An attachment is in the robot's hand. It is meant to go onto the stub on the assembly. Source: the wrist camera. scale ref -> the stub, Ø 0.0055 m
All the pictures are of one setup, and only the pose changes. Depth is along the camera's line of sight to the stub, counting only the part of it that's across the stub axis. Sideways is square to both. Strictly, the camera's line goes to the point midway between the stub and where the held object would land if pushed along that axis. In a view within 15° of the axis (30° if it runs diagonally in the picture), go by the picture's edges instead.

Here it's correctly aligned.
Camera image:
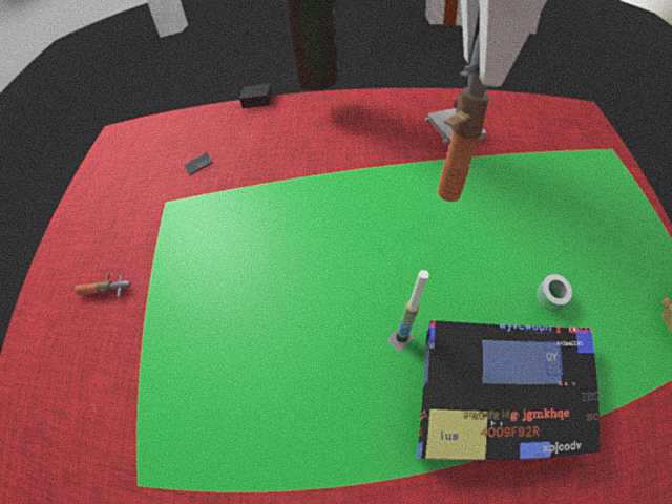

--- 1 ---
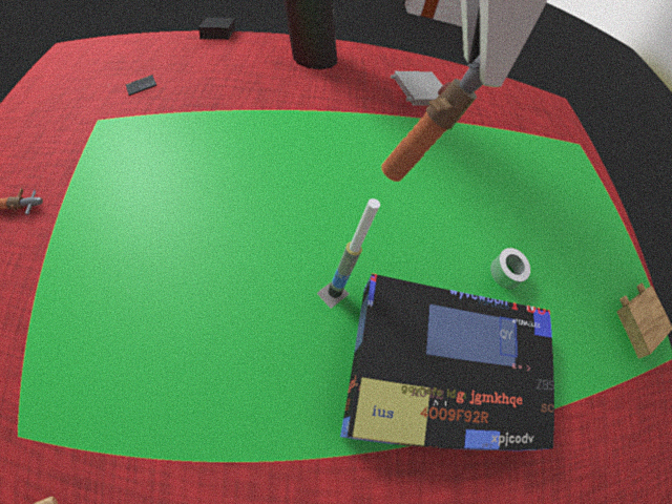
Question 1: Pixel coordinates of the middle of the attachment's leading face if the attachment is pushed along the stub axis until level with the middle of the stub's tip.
[377, 204]

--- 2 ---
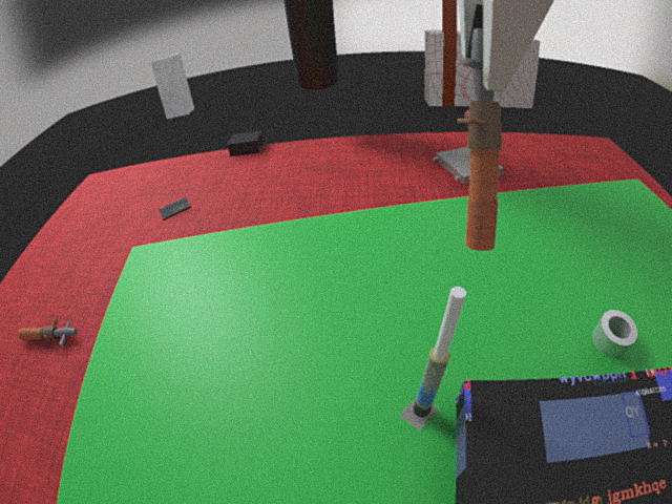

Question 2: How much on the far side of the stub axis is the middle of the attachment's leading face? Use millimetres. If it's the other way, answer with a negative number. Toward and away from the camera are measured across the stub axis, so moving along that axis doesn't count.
9.5

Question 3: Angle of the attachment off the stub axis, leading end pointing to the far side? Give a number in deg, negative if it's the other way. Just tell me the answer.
-18

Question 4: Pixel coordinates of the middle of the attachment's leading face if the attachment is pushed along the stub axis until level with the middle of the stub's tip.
[471, 277]

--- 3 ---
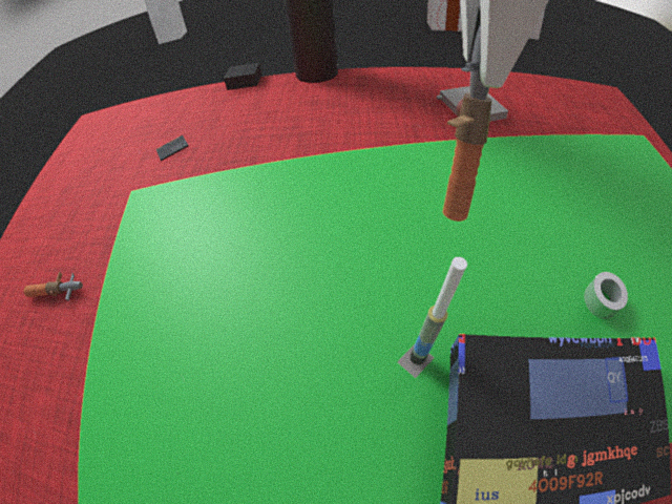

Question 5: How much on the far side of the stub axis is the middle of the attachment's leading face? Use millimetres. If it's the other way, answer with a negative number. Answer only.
21.6

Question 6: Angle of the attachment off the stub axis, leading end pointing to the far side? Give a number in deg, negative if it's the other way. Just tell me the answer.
-9

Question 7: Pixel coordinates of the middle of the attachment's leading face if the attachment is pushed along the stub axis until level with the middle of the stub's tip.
[454, 216]

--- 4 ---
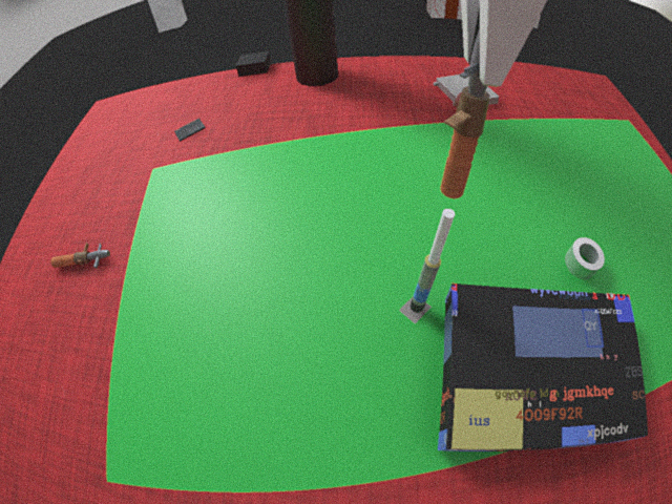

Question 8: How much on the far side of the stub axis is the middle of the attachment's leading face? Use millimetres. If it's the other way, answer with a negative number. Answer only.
0.6

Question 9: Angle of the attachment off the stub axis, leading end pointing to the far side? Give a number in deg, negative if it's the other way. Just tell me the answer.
3

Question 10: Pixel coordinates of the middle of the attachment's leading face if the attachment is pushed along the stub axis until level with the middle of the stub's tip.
[445, 211]

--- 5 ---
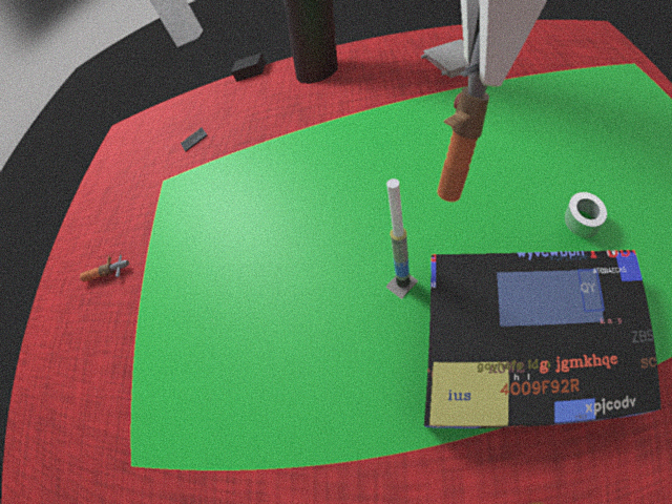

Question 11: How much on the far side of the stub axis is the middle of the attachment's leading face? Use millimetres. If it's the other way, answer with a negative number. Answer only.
-8.1

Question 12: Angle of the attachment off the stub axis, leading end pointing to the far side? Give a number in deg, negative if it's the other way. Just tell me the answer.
-3

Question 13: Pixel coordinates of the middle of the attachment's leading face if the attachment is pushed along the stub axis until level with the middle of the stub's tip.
[448, 195]

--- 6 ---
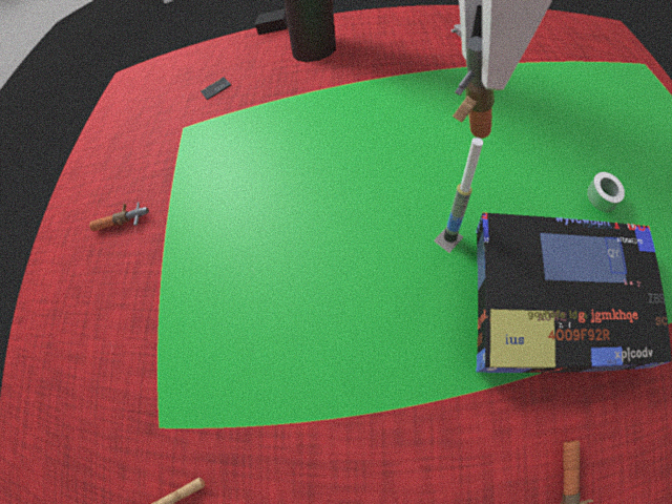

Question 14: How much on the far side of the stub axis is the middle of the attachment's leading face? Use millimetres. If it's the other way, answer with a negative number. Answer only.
0.2

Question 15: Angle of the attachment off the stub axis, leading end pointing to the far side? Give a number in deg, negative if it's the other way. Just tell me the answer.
31

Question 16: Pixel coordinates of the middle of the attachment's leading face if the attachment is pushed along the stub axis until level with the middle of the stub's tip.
[477, 141]

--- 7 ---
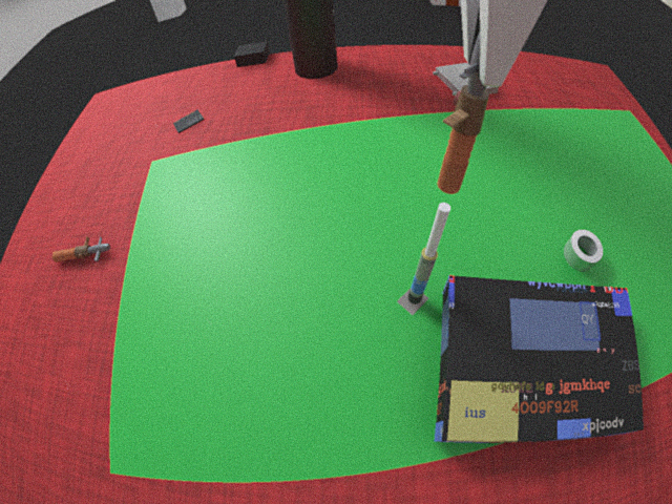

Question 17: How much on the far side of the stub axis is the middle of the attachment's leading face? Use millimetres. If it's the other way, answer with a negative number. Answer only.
2.0

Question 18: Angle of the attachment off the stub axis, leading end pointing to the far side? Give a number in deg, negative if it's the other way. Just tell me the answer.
3

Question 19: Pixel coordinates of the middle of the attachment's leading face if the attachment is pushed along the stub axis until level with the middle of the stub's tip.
[443, 203]
